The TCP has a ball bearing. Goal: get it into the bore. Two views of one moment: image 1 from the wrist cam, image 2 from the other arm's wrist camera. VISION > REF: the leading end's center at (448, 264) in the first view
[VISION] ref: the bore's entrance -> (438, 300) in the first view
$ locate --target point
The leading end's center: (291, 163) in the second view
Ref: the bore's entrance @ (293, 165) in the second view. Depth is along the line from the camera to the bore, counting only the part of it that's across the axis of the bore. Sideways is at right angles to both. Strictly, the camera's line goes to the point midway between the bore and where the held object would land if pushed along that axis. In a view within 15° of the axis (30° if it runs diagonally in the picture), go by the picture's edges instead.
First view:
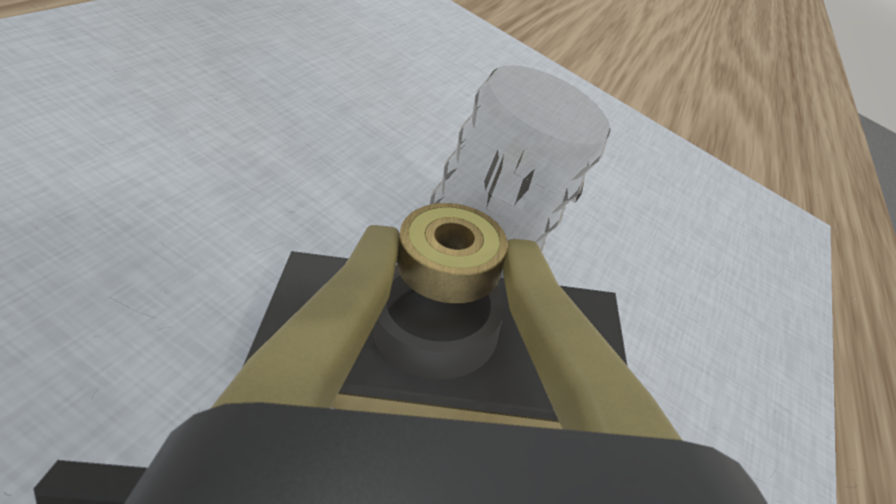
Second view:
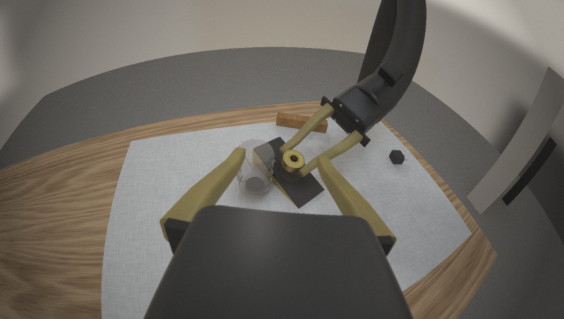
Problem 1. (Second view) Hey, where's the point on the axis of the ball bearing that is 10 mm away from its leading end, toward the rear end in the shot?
(293, 158)

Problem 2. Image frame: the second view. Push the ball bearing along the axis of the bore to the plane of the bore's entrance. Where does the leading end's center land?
(289, 166)

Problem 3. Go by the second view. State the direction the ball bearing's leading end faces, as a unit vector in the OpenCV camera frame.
[-0.23, 0.59, 0.78]

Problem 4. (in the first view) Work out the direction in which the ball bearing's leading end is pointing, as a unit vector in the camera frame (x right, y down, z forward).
[-0.14, 0.74, 0.66]

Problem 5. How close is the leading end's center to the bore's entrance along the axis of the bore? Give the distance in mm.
10 mm

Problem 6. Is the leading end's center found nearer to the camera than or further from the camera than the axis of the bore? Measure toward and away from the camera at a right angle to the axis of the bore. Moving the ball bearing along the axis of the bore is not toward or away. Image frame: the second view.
Nearer

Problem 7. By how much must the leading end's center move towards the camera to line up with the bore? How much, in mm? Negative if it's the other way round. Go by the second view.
-5

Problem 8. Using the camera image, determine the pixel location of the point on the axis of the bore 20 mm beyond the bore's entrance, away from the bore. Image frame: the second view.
(298, 158)

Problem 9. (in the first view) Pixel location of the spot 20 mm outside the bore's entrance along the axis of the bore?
(444, 250)

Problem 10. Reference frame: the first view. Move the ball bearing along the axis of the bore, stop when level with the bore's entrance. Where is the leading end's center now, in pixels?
(445, 287)

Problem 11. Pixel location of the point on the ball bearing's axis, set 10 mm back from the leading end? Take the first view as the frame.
(453, 239)

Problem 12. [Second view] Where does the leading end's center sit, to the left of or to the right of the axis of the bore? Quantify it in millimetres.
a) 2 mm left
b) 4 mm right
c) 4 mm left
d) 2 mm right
c

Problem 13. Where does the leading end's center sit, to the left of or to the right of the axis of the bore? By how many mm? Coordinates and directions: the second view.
Left, 4 mm

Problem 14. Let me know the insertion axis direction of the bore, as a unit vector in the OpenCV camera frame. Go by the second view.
[-0.25, 0.55, 0.79]

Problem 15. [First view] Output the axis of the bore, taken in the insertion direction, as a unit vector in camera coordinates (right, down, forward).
[-0.09, 0.75, 0.66]

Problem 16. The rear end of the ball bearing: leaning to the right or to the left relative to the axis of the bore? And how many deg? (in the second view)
Left, 2°

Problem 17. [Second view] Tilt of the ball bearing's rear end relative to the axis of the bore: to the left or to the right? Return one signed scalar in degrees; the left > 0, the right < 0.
2
